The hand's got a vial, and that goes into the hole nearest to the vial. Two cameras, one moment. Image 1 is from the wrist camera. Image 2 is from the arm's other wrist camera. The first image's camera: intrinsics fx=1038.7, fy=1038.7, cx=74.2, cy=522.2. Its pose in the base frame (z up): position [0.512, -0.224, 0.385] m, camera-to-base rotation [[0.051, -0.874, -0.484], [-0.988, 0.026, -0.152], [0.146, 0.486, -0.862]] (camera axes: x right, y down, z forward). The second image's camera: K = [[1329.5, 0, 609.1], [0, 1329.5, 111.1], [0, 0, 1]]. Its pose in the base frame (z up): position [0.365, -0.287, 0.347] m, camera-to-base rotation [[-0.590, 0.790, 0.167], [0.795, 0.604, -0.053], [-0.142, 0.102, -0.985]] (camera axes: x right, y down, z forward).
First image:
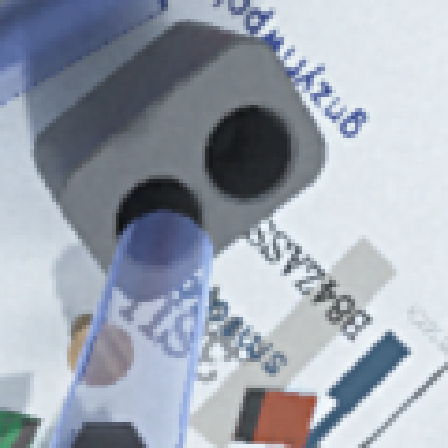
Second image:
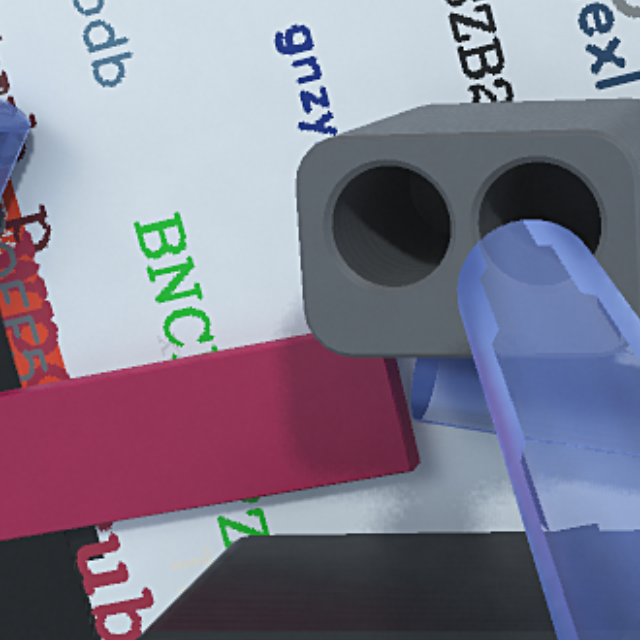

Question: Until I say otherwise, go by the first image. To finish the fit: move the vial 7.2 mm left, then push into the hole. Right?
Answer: No. That move goes the wrong way. Swing the vial's rear end 18° right and 8° toward the top of the picture, pivoting on its tip. Move the vial 7.2 mm right. Then guide it straight in.
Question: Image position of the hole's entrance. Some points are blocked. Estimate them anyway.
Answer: (159, 223)
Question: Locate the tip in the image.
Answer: (164, 257)
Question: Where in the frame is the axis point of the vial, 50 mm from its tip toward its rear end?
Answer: (143, 344)
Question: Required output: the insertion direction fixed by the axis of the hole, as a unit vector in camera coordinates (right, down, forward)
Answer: [-0.15, -0.49, 0.86]
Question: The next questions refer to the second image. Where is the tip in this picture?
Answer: (528, 288)
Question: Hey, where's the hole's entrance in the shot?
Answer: (538, 225)
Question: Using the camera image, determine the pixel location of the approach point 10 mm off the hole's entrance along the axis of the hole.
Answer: (528, 234)
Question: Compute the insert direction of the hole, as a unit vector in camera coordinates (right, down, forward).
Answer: [0.14, -0.10, 0.98]
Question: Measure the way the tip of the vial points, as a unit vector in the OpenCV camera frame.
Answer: [-0.20, -0.15, 0.97]
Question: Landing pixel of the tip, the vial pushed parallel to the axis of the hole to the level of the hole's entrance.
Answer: (565, 245)
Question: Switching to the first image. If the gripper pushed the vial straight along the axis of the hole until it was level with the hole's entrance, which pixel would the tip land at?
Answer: (136, 223)
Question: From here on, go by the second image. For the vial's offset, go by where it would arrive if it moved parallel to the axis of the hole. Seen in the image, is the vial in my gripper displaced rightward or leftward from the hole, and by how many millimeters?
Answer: Rightward, 5.9 mm
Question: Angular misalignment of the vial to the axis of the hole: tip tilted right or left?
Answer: Left
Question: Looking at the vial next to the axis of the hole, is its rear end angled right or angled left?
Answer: Right
